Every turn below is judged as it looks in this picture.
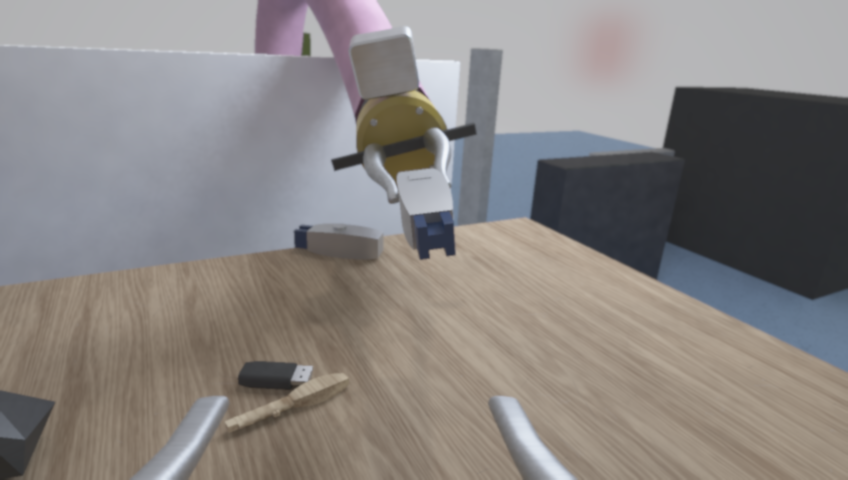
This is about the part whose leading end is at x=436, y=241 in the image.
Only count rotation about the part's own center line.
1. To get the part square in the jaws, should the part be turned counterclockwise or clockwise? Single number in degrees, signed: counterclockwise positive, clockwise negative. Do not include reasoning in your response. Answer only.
8
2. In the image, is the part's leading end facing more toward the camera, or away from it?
Toward
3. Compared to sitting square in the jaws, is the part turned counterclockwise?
No
